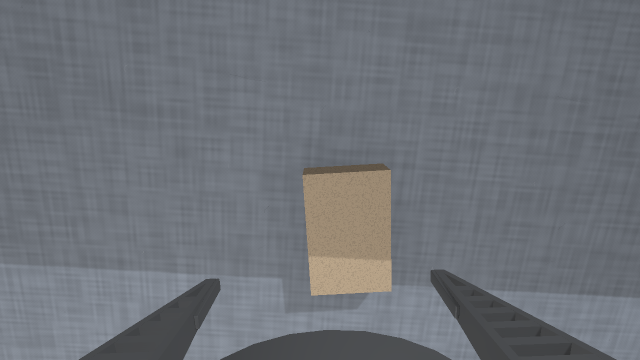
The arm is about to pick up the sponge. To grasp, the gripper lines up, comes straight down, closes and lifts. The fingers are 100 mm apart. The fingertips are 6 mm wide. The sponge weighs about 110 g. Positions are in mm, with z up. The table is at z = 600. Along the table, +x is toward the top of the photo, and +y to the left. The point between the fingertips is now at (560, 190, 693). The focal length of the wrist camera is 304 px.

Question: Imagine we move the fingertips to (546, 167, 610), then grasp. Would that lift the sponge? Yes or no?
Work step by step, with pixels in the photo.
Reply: Open fingertips: (287, 239) and (419, 233)
Their height above the table: 10 mm
Way in: clear.
The fingers overlap it by 16 mm from their tips.
Width at the pads: 58 mm
Once gripped, the pads press on it head-on.
Weight: about 110 g
Center of mass: (347, 228), 8 mm horizontally from the middle of where it's gripped
The pads can hold that.
Answer: Yes

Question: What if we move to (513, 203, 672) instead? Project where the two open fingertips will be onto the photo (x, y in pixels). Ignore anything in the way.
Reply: (216, 338) and (389, 331)
